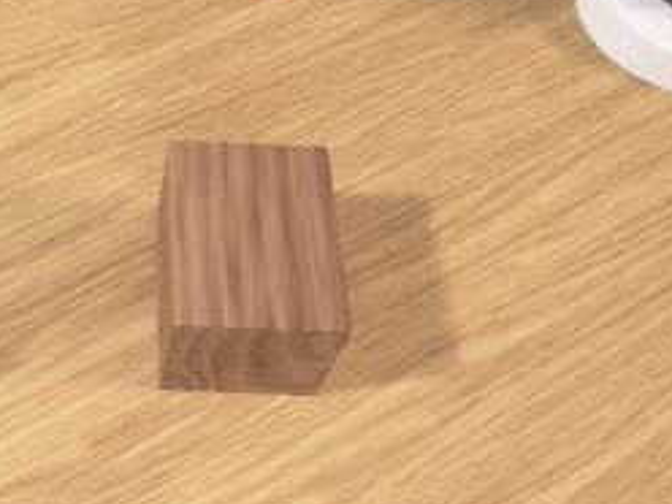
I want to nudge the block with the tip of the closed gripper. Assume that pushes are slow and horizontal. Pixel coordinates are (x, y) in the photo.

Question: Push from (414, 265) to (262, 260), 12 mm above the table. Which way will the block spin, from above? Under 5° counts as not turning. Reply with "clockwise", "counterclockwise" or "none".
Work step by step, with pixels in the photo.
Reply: In the photo, it goes mostly left.
The center of mass is at (242, 269). Projected to the push's height, it's at (236, 285).
The push's line passes above the center of mass.
Pushing left, above the center of mass, turns it counterclockwise.
Answer: counterclockwise
